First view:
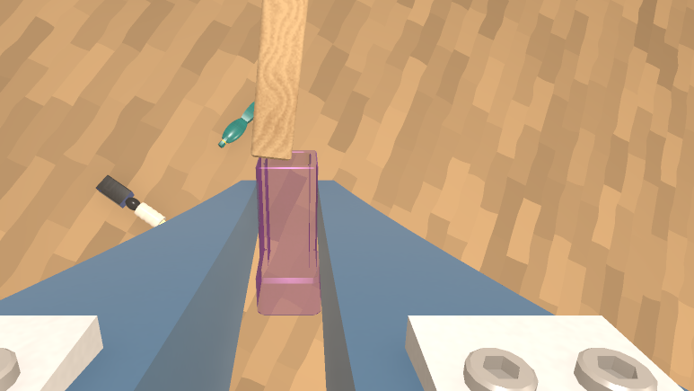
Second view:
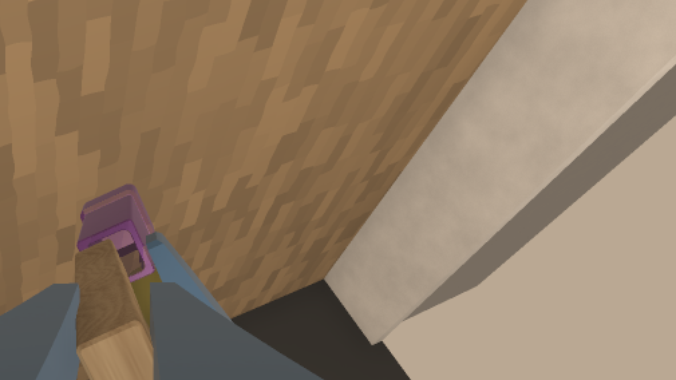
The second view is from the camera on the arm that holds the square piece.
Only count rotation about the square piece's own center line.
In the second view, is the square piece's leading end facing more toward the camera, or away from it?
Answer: Away
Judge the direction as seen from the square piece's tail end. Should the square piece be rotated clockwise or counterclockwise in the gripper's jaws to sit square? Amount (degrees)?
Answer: 23° clockwise
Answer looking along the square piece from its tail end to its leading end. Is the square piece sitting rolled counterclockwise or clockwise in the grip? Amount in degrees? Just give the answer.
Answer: 23° counterclockwise
